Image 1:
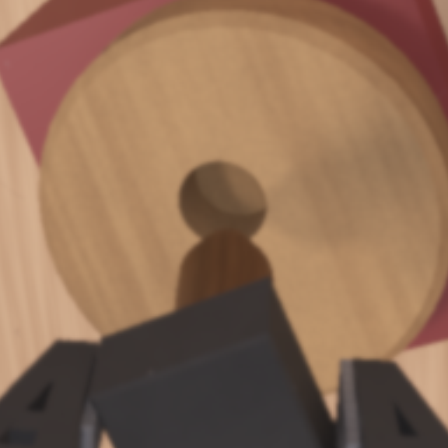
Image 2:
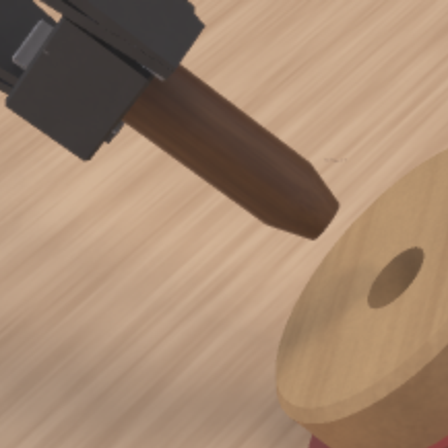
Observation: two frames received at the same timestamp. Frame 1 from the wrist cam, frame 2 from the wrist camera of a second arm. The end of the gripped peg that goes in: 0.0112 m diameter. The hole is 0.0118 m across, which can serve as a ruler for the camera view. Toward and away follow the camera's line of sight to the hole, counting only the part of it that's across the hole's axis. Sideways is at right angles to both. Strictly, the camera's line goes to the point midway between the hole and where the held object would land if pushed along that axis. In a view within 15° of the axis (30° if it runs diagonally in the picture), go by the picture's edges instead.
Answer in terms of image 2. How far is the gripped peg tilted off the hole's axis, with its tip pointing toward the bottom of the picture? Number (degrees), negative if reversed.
-4.9

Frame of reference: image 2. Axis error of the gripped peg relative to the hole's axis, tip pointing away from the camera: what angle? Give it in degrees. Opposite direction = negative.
-9.2

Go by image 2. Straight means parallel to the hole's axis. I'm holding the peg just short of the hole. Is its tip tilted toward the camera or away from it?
Toward the camera.

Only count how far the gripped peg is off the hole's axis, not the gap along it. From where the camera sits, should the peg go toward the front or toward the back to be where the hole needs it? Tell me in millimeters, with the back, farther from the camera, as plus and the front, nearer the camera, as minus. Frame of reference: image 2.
-3.4 mm

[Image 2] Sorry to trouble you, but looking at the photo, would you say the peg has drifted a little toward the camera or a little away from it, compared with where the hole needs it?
away

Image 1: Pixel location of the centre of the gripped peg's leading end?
(227, 254)

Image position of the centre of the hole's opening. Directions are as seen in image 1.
(222, 203)

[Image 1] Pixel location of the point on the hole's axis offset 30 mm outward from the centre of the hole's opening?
(166, 307)

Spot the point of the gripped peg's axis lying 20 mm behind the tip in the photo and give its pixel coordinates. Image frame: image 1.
(222, 331)

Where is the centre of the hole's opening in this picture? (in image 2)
(395, 277)

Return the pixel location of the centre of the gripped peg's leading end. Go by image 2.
(326, 221)

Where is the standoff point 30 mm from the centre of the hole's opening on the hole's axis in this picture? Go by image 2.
(243, 142)

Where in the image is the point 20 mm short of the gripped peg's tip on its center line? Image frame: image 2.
(210, 136)

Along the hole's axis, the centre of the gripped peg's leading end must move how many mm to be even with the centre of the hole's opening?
12.5 mm

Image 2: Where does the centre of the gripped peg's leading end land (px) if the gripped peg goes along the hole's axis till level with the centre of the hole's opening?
(386, 274)

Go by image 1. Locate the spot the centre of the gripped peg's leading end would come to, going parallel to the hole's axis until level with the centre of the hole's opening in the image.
(247, 213)
